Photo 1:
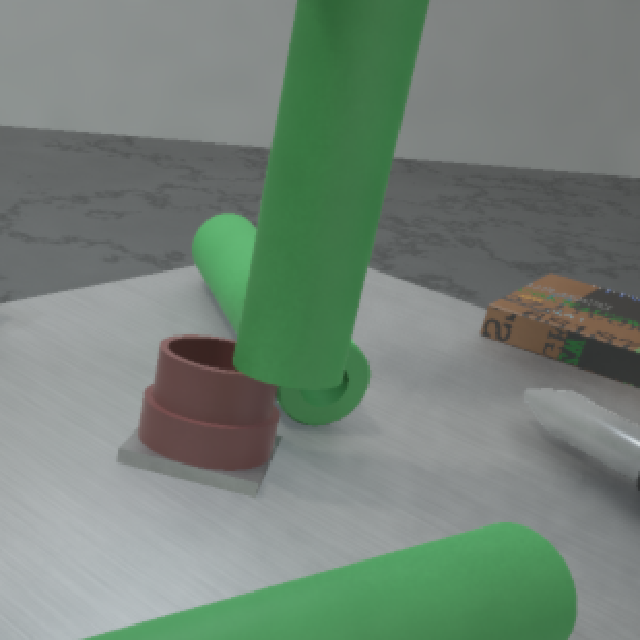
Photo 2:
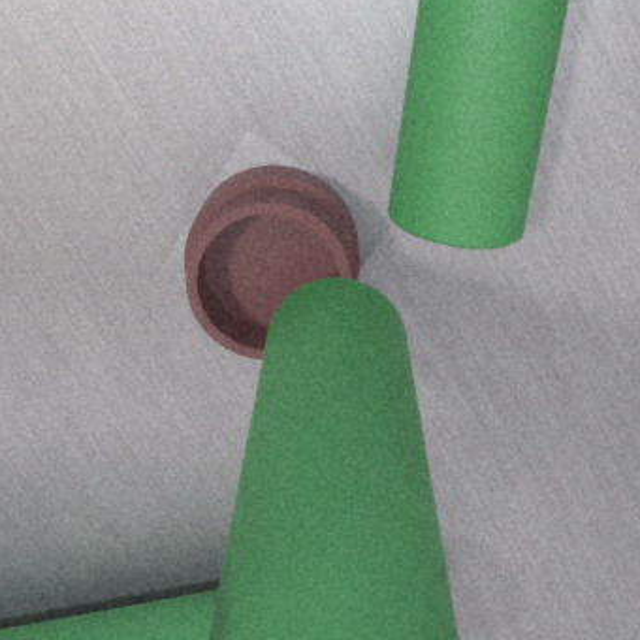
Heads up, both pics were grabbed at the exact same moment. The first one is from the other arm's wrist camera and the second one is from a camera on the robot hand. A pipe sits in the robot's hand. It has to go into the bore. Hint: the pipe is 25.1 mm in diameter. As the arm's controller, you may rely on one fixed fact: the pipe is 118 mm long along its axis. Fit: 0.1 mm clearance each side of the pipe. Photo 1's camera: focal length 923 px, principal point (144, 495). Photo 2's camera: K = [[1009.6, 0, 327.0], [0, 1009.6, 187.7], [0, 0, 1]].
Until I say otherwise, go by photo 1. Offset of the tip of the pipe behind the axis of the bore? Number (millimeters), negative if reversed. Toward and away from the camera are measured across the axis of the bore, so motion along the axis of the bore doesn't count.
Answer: -5.1

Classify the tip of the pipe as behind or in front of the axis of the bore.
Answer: in front

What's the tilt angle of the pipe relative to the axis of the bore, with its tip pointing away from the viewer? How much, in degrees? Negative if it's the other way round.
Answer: 0

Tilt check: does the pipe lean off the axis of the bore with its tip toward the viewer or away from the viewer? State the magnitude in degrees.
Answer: 0 degrees

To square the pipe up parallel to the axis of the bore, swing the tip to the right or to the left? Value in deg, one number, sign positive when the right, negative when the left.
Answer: -1
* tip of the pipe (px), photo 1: (287, 370)
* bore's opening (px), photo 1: (220, 353)
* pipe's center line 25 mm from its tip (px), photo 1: (309, 261)
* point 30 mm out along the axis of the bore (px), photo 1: (244, 224)
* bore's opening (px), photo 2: (268, 283)
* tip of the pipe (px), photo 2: (336, 344)
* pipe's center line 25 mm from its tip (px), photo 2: (336, 404)
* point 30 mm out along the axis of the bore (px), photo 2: (256, 347)
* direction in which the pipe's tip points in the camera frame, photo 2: [0.01, -0.22, 0.97]
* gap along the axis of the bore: 0.3 mm
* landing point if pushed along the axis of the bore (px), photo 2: (336, 343)
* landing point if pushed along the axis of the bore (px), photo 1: (286, 372)

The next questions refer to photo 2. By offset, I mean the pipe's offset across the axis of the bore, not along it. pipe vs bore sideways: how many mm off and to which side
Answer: 12.9 mm, right

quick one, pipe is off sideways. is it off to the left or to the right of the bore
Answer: to the right

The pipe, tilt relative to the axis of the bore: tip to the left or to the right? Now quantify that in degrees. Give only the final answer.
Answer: 1 degree right
